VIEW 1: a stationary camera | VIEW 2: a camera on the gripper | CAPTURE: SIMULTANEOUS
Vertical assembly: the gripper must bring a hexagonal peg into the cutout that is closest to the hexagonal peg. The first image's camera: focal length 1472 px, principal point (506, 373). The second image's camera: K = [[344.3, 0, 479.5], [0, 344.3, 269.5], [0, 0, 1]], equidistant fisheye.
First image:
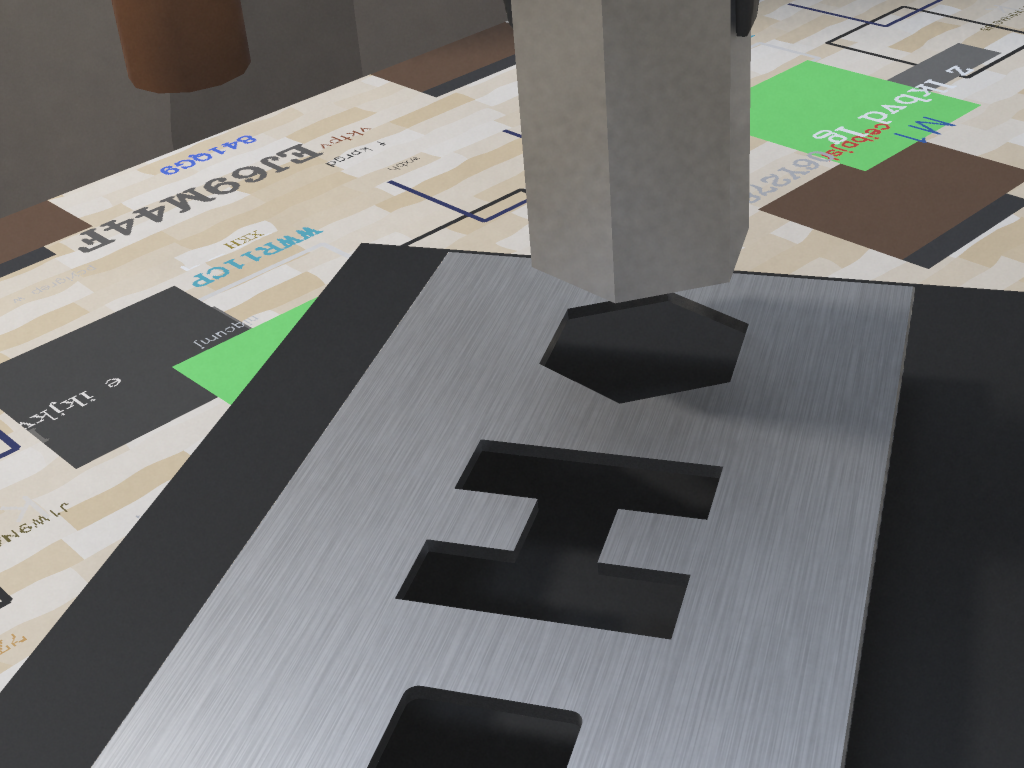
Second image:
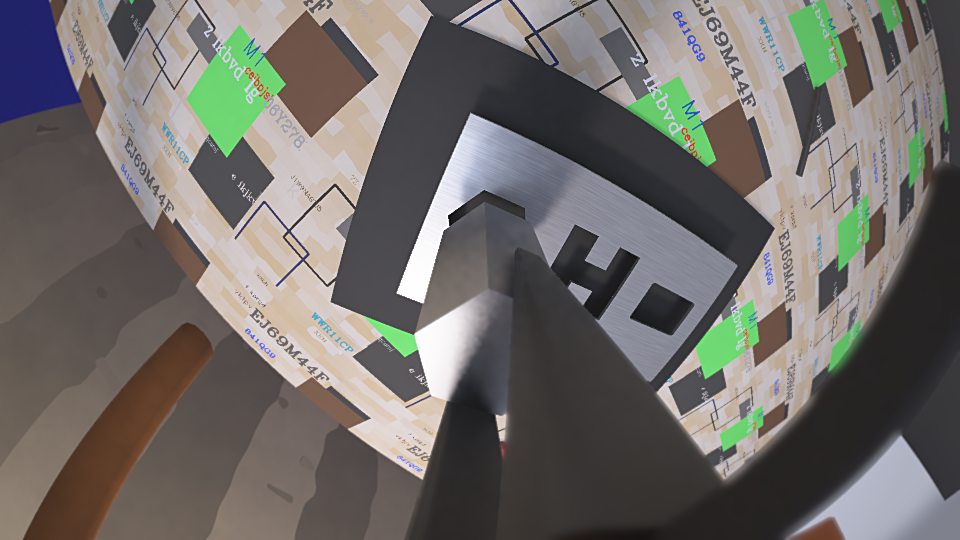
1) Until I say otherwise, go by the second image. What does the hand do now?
It's lined up and straight, so slide it straight in.
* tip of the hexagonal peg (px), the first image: (641, 247)
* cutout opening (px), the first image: (645, 343)
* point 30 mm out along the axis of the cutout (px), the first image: (640, 202)
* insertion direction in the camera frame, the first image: [0.08, 0.84, 0.54]
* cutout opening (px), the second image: (488, 232)
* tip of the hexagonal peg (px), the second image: (489, 249)
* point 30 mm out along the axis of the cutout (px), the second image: (490, 258)
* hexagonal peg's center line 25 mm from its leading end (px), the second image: (491, 276)
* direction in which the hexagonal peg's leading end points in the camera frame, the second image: [0.00, -0.44, 0.90]
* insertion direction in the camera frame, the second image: [0.00, -0.44, 0.90]
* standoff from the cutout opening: 20.8 mm
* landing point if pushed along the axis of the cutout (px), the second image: (488, 232)
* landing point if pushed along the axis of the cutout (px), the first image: (644, 343)
